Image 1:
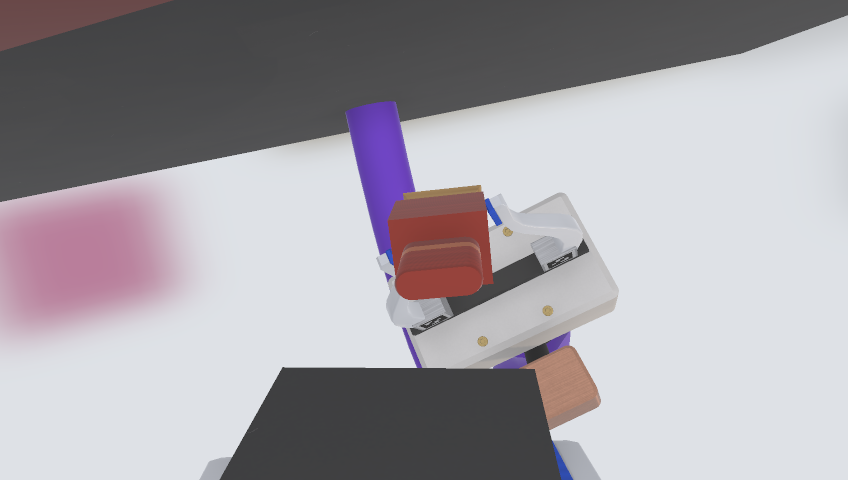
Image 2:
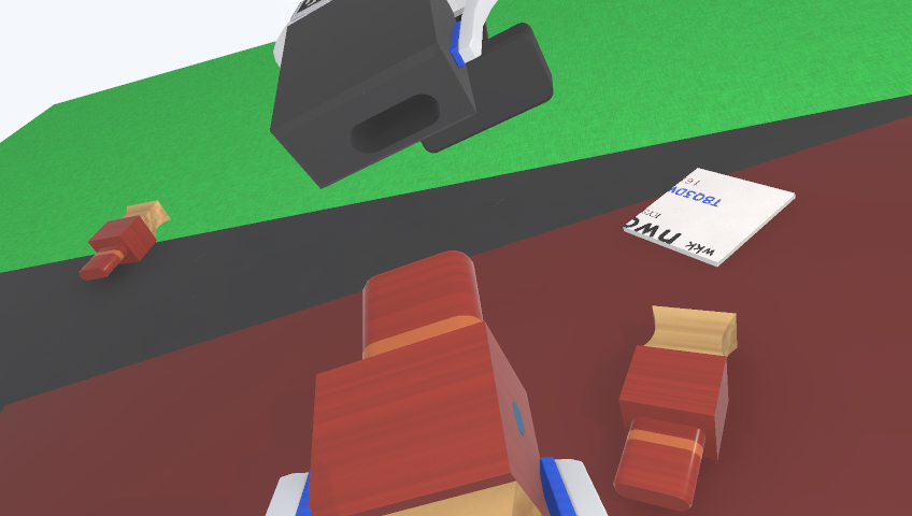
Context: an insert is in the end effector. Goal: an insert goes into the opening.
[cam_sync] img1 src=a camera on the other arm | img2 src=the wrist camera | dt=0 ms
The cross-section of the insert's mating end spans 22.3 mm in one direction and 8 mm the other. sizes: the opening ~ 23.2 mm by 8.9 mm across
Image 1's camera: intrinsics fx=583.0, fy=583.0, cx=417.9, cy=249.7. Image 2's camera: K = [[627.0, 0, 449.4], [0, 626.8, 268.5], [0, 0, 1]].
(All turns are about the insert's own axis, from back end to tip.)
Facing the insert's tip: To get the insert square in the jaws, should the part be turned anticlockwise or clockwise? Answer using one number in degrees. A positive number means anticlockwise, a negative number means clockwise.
22
